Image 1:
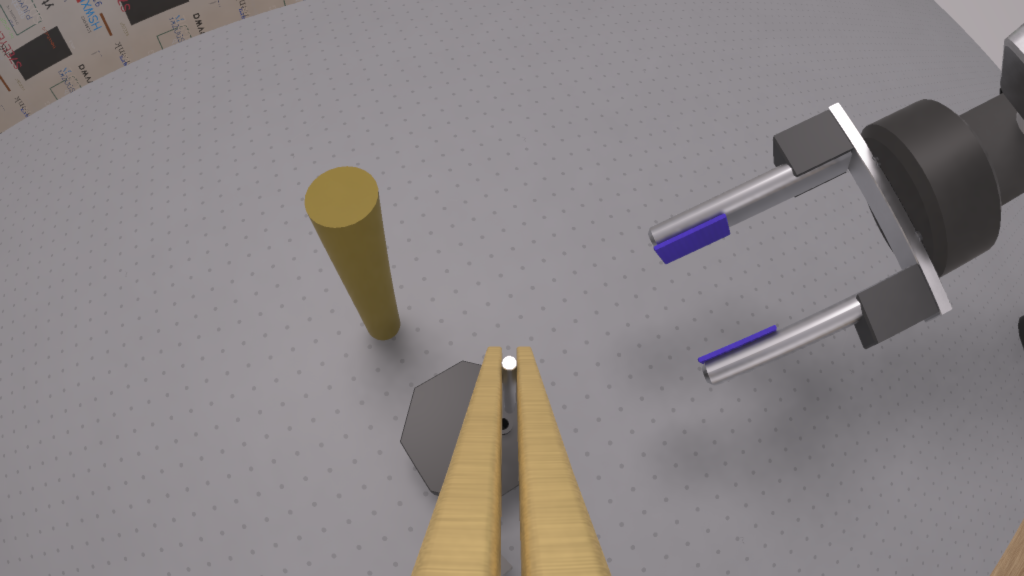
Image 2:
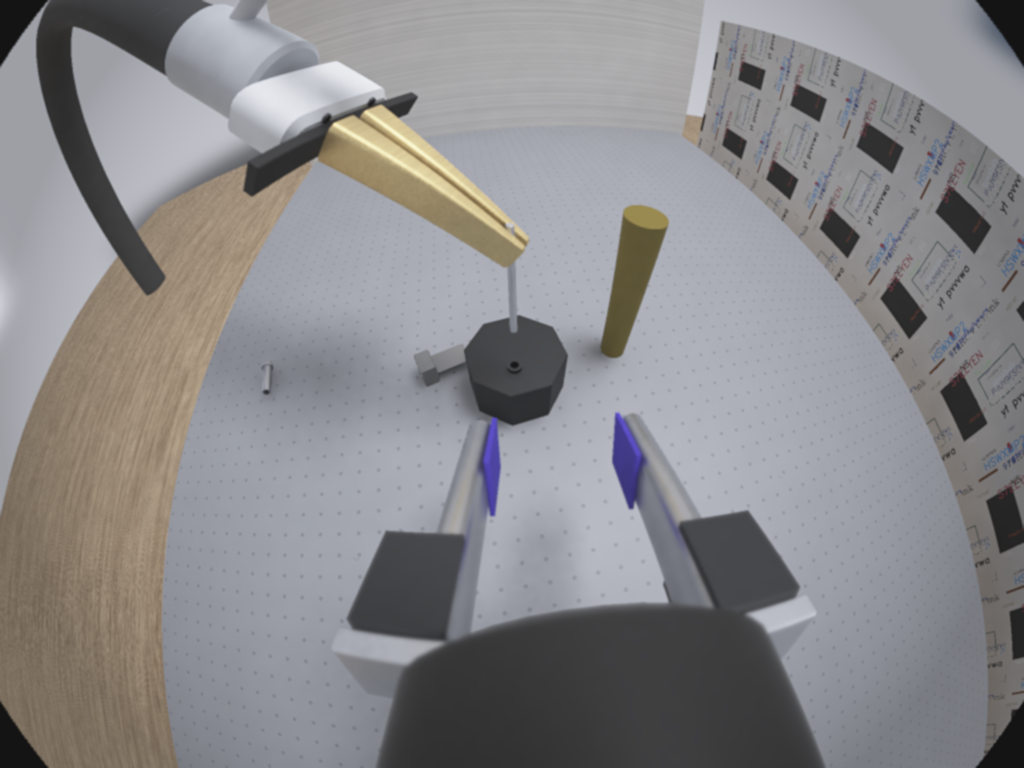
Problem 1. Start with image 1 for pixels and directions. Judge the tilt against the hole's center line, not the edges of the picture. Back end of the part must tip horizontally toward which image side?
Right
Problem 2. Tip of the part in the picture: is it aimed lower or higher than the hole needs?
higher
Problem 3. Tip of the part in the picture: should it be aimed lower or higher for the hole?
lower
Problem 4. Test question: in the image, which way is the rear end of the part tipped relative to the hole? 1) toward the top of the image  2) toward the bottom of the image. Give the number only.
2
